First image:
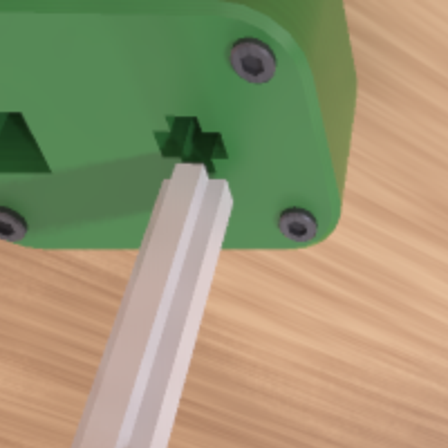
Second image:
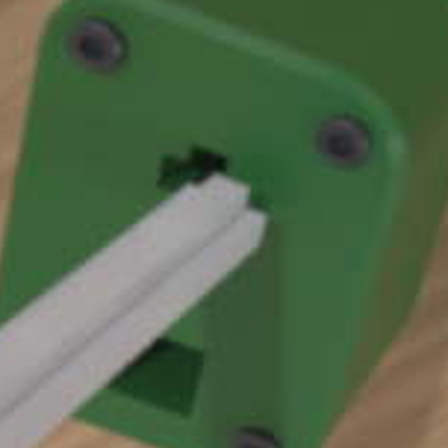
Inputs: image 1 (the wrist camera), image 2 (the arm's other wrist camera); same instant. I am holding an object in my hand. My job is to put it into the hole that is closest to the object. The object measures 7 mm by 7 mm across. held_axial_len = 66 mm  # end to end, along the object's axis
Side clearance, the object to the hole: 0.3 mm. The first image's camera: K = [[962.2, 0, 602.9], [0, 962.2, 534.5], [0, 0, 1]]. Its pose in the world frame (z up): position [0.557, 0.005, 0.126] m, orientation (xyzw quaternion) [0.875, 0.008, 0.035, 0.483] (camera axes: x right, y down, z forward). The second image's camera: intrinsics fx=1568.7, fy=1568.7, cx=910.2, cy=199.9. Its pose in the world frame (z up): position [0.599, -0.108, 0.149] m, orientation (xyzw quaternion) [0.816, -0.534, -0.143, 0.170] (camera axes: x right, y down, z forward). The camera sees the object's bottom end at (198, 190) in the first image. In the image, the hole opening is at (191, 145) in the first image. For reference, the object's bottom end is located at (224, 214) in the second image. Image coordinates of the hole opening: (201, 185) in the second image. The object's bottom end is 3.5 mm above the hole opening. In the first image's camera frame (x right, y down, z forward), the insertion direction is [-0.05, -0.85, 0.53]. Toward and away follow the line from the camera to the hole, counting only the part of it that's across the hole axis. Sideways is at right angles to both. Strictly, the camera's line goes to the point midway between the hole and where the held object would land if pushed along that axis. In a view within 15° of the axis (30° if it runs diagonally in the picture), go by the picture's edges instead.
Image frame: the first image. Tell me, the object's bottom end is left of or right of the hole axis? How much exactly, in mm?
Right, 2.0 mm

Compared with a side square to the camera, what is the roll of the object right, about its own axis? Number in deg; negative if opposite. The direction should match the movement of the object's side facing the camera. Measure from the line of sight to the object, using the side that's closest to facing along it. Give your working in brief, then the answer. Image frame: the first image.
Across its tip, its midline runs from (167, 190) to (229, 191)
Square to the camera, that would run from (167, 178) to (229, 203)
So it's rolled about 29° left
Answer: -29

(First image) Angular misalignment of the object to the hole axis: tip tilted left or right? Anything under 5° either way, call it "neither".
neither

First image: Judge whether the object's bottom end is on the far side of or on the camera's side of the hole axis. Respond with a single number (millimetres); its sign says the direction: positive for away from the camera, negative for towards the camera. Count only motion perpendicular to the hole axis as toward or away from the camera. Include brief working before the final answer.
The first image: tip at (198, 190), hole at (191, 145)
The second image: tip at (224, 214), hole at (201, 185)
Let g be the gap along the axis, d the offset away from the first image's camera, and s the offset to the right in the first image
s ≈ 2.0 mm
In the first image it looks 4.5 mm out along the axis: 0.64 g + 0.77 d - 0.01 s = 4.5
In the second image it looks 3.0 mm across the axis (down is positive): 1.0 d + 0.01 s = 3.0
Solving: g = 3.5 mm, d = 3.0 mm
Answer: 3.0
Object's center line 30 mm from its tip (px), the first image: (142, 375)
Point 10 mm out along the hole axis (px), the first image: (175, 202)
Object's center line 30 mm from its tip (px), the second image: (7, 394)
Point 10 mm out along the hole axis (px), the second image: (145, 236)
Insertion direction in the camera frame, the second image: [0.05, -0.43, 0.90]
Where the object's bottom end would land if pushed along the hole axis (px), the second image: (241, 197)
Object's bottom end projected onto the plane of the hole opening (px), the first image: (203, 171)
